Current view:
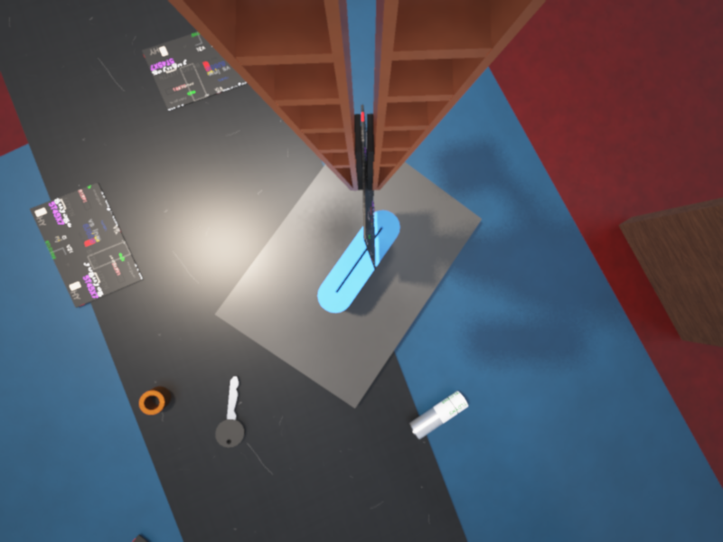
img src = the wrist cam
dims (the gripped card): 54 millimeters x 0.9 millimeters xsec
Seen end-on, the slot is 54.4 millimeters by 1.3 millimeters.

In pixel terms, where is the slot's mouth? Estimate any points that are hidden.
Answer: (359, 259)
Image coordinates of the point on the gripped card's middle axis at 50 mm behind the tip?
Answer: (369, 203)
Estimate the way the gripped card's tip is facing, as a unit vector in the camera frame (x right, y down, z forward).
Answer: [0.09, 0.13, 0.99]
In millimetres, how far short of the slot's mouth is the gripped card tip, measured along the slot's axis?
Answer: Unclear when looking along the axis: roughly 0 to 11 mm. A side view would help.
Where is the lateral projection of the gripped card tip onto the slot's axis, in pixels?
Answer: (360, 258)
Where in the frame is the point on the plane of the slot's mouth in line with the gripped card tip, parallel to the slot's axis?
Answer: (372, 231)
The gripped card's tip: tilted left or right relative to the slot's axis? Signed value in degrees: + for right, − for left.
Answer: 11
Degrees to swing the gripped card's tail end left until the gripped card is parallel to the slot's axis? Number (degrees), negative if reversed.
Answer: -11
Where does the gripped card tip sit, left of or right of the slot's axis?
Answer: right
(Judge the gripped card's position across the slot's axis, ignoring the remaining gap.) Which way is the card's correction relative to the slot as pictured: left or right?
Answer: Left
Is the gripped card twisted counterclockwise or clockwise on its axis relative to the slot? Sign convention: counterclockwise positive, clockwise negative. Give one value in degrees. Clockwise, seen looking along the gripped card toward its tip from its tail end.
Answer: 36
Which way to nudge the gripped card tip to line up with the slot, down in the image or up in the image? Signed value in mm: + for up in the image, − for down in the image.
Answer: -19
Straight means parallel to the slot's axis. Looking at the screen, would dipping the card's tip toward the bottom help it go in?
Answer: No
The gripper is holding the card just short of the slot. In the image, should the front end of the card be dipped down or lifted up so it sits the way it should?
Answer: up
